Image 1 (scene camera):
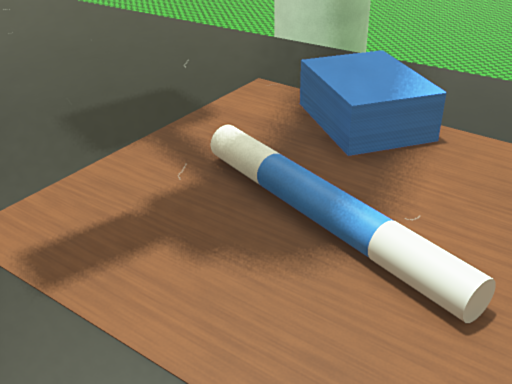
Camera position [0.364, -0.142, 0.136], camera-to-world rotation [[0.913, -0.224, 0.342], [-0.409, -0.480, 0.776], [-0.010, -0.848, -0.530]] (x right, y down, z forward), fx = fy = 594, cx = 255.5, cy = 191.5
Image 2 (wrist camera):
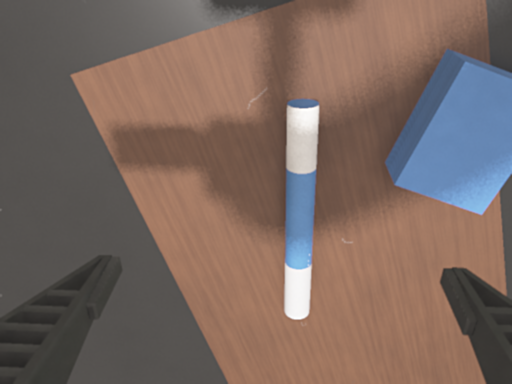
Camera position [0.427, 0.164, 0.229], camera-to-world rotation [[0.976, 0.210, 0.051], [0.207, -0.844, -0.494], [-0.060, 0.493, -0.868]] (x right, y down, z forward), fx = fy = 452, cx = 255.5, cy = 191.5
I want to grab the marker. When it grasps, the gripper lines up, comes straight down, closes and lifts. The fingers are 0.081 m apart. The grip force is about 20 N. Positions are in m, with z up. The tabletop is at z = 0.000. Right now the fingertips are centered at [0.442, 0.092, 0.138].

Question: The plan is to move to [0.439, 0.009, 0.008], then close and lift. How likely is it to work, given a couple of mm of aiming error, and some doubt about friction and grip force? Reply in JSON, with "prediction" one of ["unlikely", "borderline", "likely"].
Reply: {"prediction": "borderline"}
